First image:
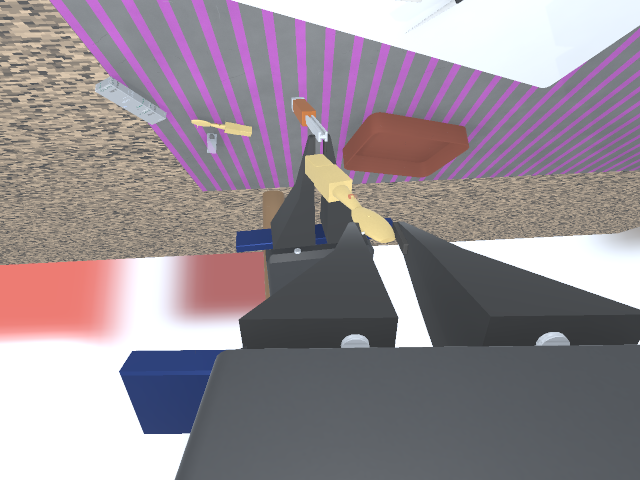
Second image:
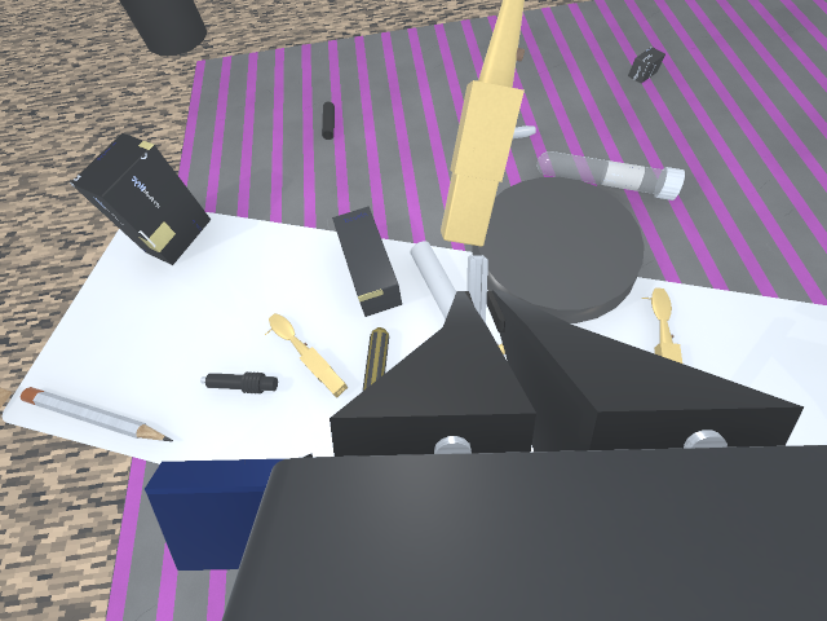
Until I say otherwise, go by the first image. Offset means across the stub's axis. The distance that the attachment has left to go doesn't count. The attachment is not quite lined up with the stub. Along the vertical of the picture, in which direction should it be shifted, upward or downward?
Upward
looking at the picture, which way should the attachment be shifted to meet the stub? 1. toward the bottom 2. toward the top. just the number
2
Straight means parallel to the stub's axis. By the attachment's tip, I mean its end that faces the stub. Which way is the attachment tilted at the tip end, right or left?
Left
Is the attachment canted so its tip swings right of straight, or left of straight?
Left
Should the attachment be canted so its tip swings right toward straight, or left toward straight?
Right
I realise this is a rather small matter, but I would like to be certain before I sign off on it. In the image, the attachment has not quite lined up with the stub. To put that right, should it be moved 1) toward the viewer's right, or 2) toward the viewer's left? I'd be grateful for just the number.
1
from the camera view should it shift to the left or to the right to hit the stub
to the right
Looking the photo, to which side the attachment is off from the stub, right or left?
Left
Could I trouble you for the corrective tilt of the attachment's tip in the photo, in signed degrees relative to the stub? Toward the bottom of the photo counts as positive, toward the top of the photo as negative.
+4°
